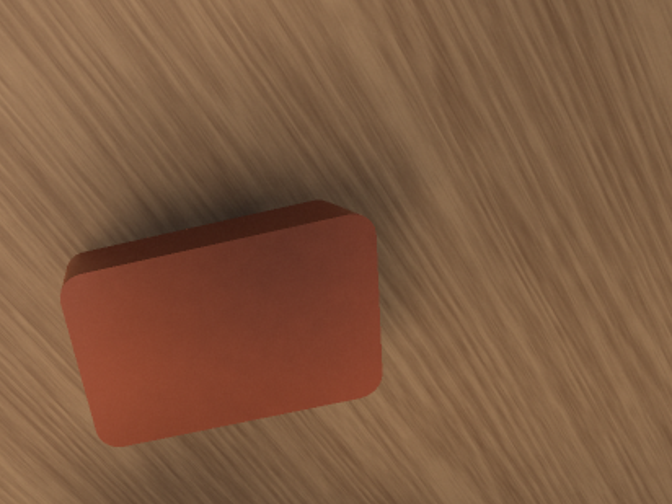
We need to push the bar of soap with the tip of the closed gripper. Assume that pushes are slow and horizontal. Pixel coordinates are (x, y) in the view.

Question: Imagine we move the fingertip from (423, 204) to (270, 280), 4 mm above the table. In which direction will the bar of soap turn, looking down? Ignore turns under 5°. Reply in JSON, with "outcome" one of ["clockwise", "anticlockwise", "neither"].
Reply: {"outcome": "neither"}
